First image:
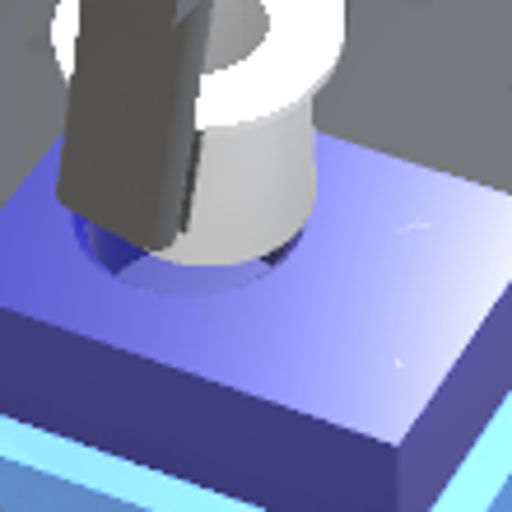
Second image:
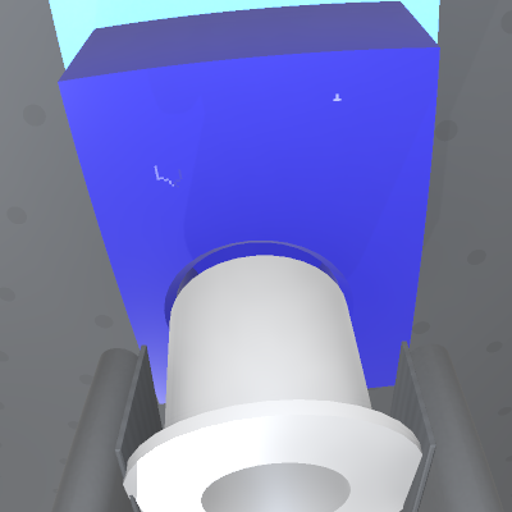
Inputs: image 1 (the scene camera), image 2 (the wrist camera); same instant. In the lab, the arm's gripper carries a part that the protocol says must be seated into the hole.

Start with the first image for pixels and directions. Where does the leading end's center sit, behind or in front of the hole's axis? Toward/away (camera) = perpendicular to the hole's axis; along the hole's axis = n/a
In front

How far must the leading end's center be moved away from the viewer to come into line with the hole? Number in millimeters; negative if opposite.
2.4

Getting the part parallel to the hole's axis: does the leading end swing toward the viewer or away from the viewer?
Toward

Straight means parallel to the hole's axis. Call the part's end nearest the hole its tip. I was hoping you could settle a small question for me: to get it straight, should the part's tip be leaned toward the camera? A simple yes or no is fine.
Yes

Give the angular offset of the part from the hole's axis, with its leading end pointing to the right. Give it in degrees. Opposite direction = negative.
1

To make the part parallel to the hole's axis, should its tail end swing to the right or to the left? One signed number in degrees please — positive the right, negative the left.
1

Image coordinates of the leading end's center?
(213, 191)

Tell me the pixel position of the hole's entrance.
(189, 213)

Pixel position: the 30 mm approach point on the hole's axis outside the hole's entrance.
(180, 58)

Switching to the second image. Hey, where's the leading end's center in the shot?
(259, 323)

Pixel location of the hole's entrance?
(259, 314)

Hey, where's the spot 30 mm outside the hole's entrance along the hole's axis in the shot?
(264, 459)

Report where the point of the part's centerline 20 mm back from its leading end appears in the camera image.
(268, 422)

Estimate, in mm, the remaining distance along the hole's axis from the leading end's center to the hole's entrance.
6.3 mm

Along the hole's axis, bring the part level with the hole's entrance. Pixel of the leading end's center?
(258, 297)

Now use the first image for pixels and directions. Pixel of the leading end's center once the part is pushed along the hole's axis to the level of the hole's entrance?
(215, 223)

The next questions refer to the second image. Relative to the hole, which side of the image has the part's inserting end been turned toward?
Left

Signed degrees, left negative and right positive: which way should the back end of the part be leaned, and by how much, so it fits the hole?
-2°
